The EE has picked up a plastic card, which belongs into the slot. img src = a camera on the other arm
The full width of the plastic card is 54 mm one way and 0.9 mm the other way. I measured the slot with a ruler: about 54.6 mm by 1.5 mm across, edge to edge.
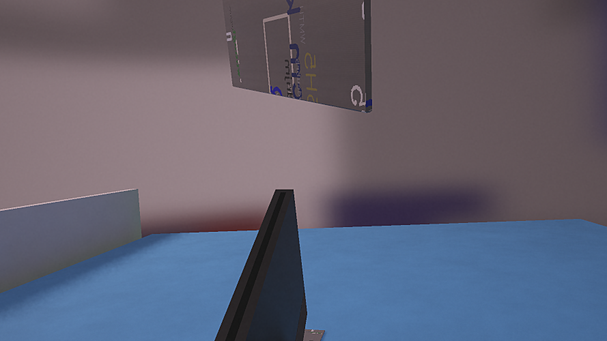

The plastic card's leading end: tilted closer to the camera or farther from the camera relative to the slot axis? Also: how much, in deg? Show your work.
If it were straight, the plastic card would be seen about 76° from end-on
It's seen about 84° from end-on
Its rear end leans 84 - 76 = 8° farther from the camera, so its leading end points closer to the camera
Final answer: closer, 8°

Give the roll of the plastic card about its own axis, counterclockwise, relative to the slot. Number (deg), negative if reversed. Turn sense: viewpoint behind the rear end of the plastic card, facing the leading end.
35

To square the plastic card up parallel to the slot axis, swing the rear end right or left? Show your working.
Leading end at (278,95)
10 mm back along its center line: (273,36)
If it were straight, that would be at (272,36)
The difference has a component of 2.3 px right
At about 5.93 px/mm, that's 2.3 / 5.93 = 0.4 mm
Its rear end leans asin(0.4 / 10) = 2° that way, so its leading end points left
Final answer: left

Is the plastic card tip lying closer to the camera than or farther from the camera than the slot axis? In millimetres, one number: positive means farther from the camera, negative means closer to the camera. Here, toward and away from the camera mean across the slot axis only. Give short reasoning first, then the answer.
Leading end at (278,95), slot at (260,255)
Gap along the axis ≈ 32.8 mm
Pushed straight in, it lands at (296,246)
Its miss has a component of 3.5 px farther from the camera
Scale that way ≈ 2.86 px/mm
Offset = 3.5 / 2.86 = 1.2 mm
Final answer: 1.2

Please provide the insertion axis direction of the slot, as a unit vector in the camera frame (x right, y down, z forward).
[0.09, 0.90, 0.42]

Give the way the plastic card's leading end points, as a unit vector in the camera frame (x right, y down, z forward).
[0.06, 0.95, 0.30]

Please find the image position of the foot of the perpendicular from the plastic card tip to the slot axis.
(235,102)
